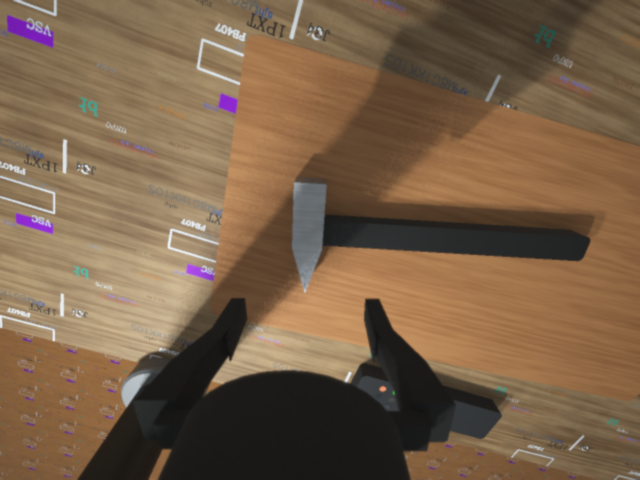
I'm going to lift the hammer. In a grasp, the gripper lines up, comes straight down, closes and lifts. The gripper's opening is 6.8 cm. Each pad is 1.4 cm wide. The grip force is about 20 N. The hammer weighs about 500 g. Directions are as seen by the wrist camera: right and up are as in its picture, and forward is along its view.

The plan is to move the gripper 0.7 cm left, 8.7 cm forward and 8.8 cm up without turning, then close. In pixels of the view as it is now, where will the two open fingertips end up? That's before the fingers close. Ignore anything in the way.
(263, 184) and (341, 184)

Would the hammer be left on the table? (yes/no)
no
